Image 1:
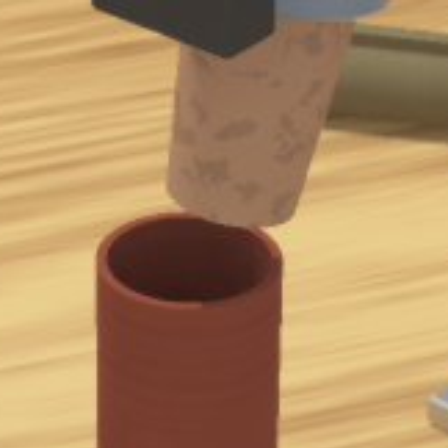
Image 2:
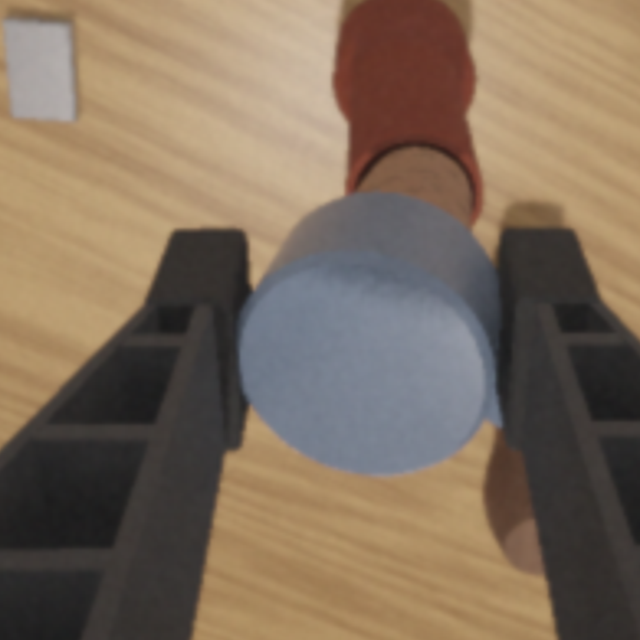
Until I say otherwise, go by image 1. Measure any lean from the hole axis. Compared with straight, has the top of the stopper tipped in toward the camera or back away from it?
It has tipped 6 degrees back away from the camera.
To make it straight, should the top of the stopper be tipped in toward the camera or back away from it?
It should be tipped 6 degrees in toward the camera.
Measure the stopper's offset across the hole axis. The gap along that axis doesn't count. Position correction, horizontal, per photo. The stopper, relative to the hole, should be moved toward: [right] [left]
Left
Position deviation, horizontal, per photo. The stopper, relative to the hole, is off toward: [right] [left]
Right
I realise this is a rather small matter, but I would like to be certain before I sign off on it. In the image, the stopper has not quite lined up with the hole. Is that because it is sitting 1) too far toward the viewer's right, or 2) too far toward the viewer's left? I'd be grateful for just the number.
1
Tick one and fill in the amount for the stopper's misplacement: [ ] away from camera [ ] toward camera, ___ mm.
Toward camera, 3.8 mm
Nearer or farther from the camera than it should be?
nearer
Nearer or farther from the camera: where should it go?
farther
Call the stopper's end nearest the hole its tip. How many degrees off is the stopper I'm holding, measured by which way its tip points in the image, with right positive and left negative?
-10°
